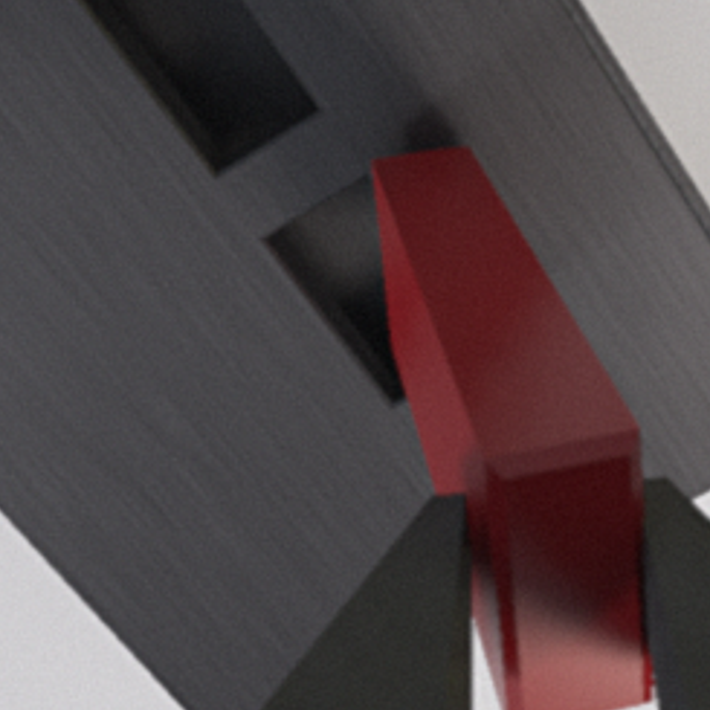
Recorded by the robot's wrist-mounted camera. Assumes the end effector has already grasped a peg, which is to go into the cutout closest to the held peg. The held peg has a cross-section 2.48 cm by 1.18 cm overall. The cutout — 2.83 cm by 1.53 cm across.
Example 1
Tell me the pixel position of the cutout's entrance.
(380, 295)
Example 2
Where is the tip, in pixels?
(428, 244)
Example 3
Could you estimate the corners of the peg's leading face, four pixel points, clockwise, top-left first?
(381, 164), (458, 153), (473, 319), (399, 332)
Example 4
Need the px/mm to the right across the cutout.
8.0
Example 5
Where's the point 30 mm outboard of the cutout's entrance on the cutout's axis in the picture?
(358, 428)
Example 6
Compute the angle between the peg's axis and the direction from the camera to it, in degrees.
24
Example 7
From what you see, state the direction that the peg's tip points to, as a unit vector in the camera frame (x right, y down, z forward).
[-0.25, -0.28, 0.93]
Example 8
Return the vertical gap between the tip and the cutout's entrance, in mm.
1.5
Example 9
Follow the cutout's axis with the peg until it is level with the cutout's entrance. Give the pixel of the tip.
(429, 239)
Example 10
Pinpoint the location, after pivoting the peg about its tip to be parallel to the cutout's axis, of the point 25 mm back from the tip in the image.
(418, 344)
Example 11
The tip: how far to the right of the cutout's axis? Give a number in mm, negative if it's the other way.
+5.1
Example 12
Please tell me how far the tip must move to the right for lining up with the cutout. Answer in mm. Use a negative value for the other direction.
-5.1
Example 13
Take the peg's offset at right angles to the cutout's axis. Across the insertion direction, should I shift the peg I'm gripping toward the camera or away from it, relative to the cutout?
I should shift it away from the camera.
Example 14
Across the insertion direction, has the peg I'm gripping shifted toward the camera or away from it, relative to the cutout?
It has shifted toward the camera.
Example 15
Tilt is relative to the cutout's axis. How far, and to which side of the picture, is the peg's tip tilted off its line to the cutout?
11° to the left
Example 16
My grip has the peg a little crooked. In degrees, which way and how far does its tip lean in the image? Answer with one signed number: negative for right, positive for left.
11°
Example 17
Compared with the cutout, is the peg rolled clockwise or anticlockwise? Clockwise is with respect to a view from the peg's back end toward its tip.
Clockwise
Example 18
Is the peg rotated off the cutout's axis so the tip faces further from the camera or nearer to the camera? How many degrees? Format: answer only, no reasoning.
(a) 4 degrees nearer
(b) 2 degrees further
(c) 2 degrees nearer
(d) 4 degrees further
d
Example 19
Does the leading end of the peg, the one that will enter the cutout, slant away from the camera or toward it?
away
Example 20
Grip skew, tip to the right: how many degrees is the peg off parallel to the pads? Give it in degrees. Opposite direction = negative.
-12
